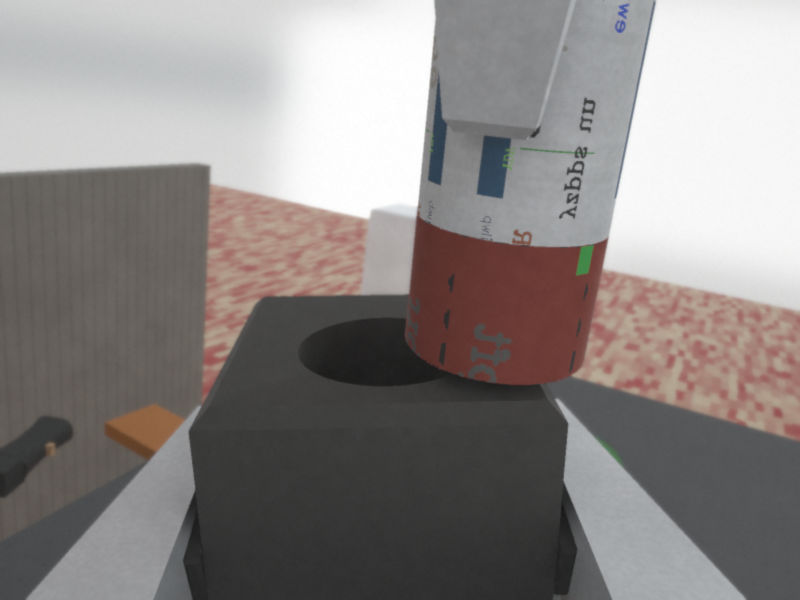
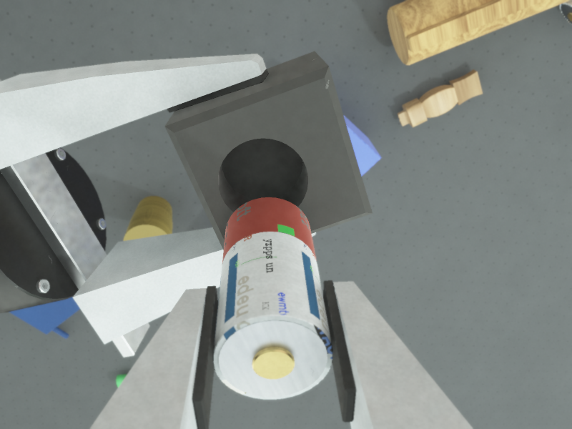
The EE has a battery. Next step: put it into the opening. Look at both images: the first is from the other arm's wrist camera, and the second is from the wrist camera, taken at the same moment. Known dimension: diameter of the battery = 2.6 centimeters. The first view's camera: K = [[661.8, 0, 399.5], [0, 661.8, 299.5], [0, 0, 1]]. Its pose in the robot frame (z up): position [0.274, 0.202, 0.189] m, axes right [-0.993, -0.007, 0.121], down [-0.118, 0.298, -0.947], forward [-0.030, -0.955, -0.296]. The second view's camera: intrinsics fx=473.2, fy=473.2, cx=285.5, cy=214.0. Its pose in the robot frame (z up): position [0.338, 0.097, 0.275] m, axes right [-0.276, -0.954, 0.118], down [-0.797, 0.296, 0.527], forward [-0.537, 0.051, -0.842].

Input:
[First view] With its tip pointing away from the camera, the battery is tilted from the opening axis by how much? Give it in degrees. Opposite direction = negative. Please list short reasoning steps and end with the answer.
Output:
Tip at [493, 344]
20 mm back along its center line: [512, 210]
If it were straight, that would be at [499, 209]
The difference has a component of 0.8 px nearer to the camera
At about 1.56 px/mm, that's 0.8 / 1.56 = 0.5 mm
Its tail end leans asin(0.5 / 20) = 1° that way, so its tip points further from the camera
Answer: +1
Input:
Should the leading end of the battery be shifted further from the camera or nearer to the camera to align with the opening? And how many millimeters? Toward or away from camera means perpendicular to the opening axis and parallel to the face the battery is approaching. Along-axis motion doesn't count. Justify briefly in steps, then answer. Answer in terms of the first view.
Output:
The first view: tip at [493, 344], opening at [385, 347]
The second view: tip at [268, 233], opening at [263, 182]
Let g be the gap along the axis, d the offset away from the first view's camera, and s the offset to the right in the first view
s ≈ 16.0 mm
In the first view it looks 0.3 mm out along the axis: 0.92 g + 0.39 d - 0.03 s = 0.3
In the second view it looks 0.8 mm across the axis (right is positive): 0.98 d + 0.22 s = 0.8
Solving: g = 2.0 mm, d = -2.8 mm
Answer: further, 2.8 mm
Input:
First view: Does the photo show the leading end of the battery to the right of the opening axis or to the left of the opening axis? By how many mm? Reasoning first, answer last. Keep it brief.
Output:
Tip at [493, 344], opening at [385, 347]
Gap along the axis ≈ 2.0 mm
Pushed straight in, it lands at [492, 357]
Its miss has a component of 107.0 px to the right
Scale that way ≈ 6.68 px/mm
Offset = 107.0 / 6.68 = 16.0 mm
Answer: right, 16.0 mm
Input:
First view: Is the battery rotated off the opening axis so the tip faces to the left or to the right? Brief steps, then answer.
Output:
Tip at [493, 344]
20 mm back along its center line: [512, 210]
If it were straight, that would be at [499, 209]
The difference has a component of 13.2 px to the right
At about 7.4 px/mm, that's 13.2 / 7.4 = 1.8 mm
Its tail end leans asin(1.8 / 20) = 5° that way, so its tip points to the left
Answer: left
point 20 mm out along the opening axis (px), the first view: [384, 218]
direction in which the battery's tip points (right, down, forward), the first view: [-0.08, 0.93, 0.35]
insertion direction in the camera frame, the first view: [0.00, 0.95, 0.32]
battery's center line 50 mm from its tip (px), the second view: [273, 361]
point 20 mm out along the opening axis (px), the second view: [264, 210]
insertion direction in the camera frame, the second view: [-0.06, -0.43, 0.90]
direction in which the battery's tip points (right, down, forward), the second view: [-0.05, -0.51, 0.86]
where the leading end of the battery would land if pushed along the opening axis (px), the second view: [268, 230]
